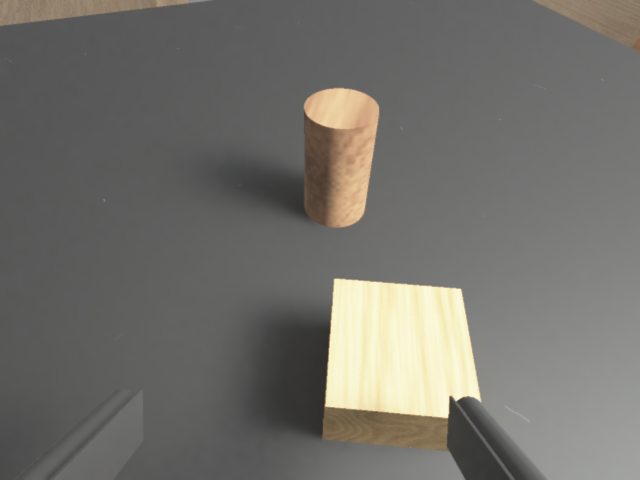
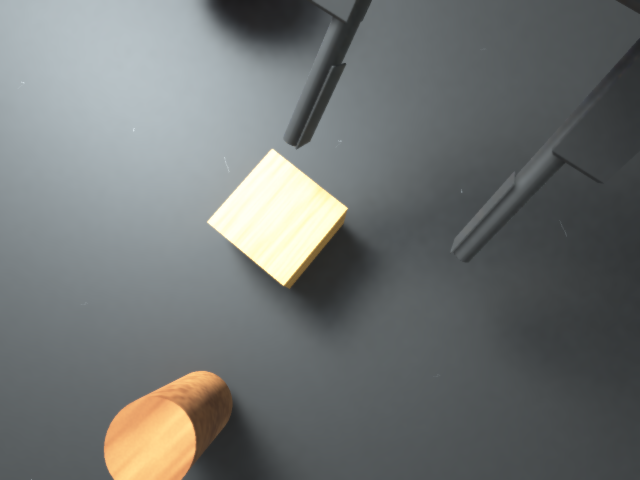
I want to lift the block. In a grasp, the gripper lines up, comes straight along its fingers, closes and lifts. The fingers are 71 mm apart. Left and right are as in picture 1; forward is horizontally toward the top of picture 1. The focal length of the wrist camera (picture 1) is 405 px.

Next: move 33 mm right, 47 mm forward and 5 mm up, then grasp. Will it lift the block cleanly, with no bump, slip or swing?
No
